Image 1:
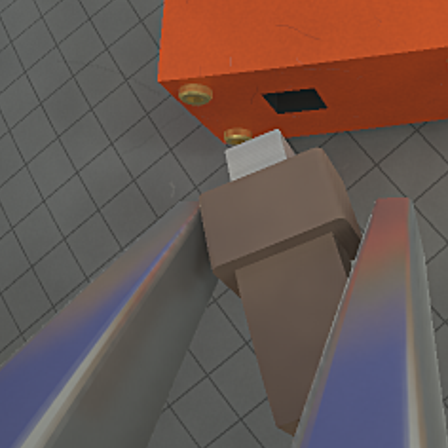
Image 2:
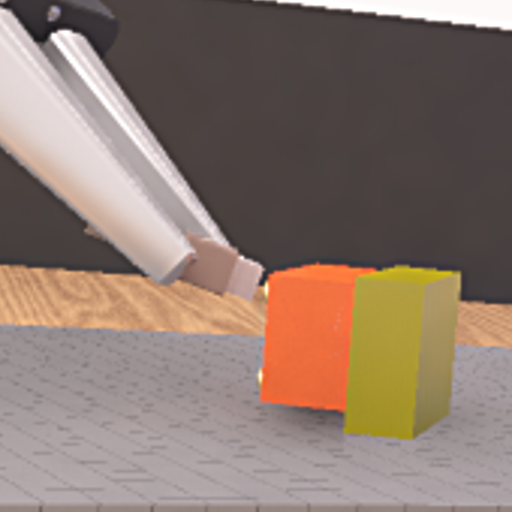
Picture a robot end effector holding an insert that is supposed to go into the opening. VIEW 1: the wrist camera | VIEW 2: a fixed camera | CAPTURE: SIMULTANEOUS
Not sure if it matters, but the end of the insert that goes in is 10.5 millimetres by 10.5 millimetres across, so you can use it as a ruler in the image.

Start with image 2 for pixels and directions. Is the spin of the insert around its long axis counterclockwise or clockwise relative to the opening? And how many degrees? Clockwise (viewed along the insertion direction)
3° counterclockwise
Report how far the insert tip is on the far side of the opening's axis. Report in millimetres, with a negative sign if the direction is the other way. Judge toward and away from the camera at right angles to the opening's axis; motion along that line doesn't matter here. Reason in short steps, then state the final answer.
Image 2: tip at [256, 283], opening at [297, 321]
Image 1: tip at [262, 154], opening at [295, 101]
Let g be the gap along the axis, d the offset away from image 2's camera, and s the offset downward in image 2
s ≈ -9.8 mm
In image 2 it looks 12.8 mm out along the axis: 0.98 g - 0.21 d = 12.8
In image 1 it looks -6.2 mm across the axis (right is positive): -0.94 d + 0.35 s = -6.2
Solving: g = 13.7 mm, d = 2.9 mm
Answer: 2.9
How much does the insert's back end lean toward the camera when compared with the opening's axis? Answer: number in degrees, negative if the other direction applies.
18
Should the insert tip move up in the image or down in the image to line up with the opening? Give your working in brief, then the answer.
Tip at [256, 283], opening at [297, 321]
Gap along the axis ≈ 13.7 mm
Pushed straight in, it lands at [302, 288]
Its miss has a component of 33.7 px up in the image
Scale that way ≈ 3.44 px/mm
Offset = 33.7 / 3.44 = 9.8 mm
Answer: Down
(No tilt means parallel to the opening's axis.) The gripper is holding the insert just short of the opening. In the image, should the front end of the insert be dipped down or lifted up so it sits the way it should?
up
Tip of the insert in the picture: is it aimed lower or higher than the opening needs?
lower
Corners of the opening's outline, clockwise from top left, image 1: [260, 94], [314, 88], [328, 108], [277, 114]
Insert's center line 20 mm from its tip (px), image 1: [287, 247]
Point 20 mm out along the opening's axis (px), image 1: [298, 200]
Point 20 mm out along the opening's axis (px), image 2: [230, 314]
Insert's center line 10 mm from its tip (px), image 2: [223, 270]
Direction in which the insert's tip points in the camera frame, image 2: [0.89, 0.33, 0.30]
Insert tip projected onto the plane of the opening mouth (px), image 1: [262, 84]
